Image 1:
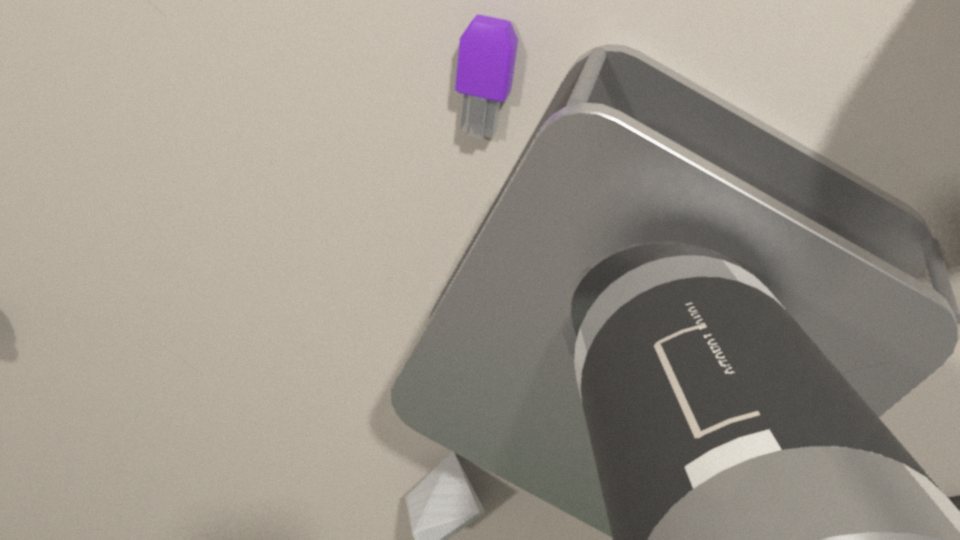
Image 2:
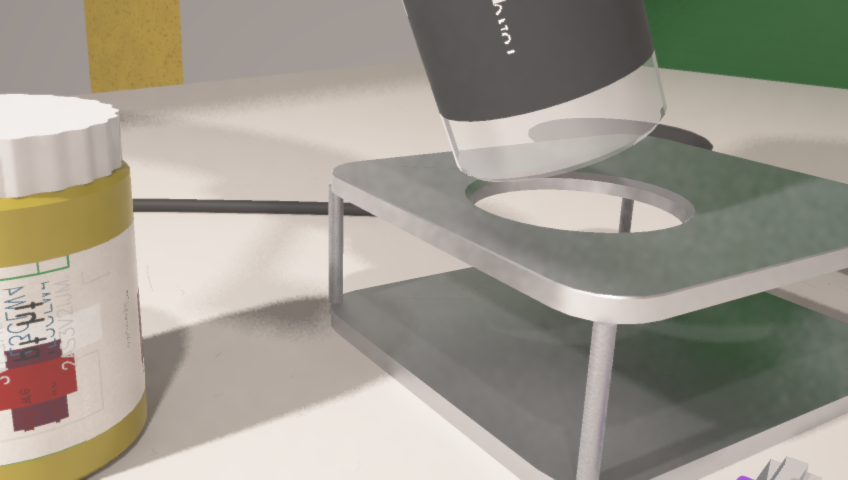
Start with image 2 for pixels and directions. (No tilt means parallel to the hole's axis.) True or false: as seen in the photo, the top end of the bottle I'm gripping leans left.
True
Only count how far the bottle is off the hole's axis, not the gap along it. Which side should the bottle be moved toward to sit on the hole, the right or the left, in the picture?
right
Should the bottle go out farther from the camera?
Yes
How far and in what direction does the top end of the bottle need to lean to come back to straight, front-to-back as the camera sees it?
8.7° away from the camera
